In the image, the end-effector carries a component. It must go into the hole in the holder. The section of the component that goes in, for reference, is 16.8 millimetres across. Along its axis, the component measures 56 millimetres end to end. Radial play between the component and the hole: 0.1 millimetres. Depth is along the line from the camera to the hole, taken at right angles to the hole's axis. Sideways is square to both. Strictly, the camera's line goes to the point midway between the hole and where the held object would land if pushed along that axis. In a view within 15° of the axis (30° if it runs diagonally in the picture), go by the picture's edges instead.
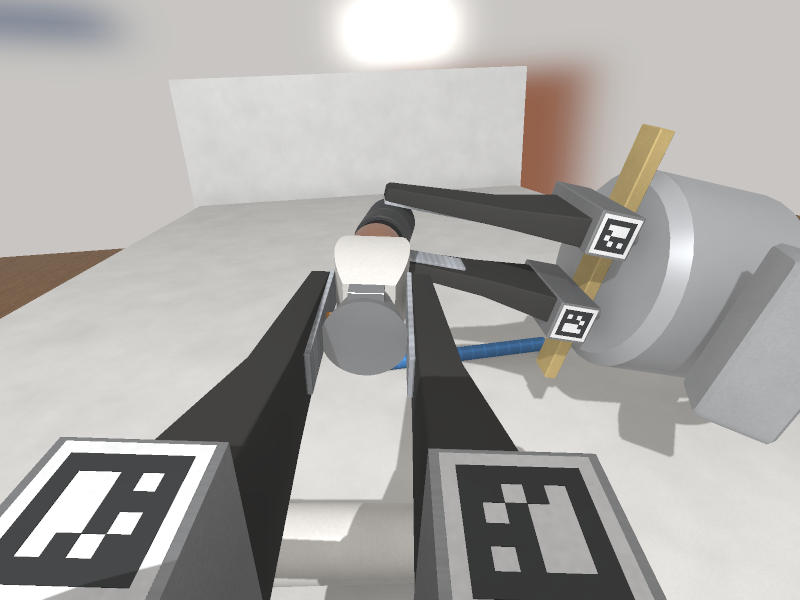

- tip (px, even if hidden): [376, 245]
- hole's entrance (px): [380, 242]
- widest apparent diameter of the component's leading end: 47 px
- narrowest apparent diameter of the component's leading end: 43 px
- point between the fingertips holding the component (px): [371, 287]
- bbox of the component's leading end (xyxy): [353, 223, 399, 267]
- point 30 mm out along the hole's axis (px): [362, 278]
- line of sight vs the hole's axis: 23°
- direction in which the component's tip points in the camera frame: [0.01, -0.49, 0.87]
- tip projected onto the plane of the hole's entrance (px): [380, 237]
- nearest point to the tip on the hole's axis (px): [376, 251]

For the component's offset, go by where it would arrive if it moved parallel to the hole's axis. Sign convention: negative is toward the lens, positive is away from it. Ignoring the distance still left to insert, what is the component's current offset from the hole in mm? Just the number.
-1.8

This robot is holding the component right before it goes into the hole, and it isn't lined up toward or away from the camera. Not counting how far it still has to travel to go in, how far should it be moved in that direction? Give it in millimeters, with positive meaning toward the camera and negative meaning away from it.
-1.8 mm

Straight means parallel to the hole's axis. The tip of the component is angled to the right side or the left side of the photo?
It is angled to the left side.

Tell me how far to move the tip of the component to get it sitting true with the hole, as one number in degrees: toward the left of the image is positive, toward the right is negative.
-8°
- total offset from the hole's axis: 2.0 mm
